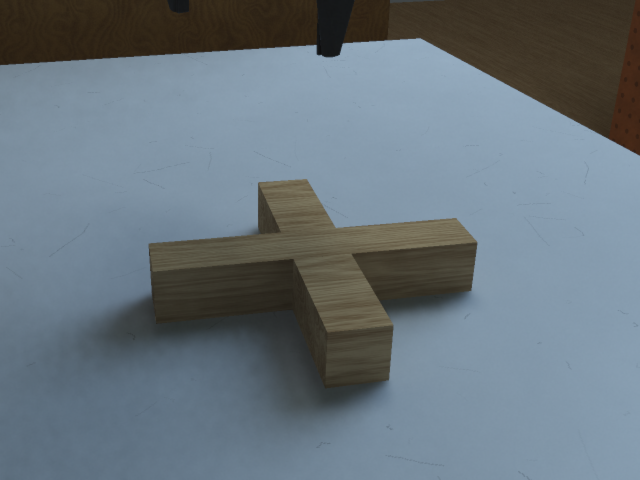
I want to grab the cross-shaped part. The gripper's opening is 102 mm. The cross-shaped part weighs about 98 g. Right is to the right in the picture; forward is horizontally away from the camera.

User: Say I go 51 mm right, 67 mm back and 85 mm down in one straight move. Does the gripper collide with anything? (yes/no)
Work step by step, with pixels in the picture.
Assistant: Path of the gripper's tip: [247, 31] to [349, 255]
Height above the table: 97 mm to 12 mm
After 102 mm, a finger hits the cross-shaped part at [259, 186].
Answer: yes
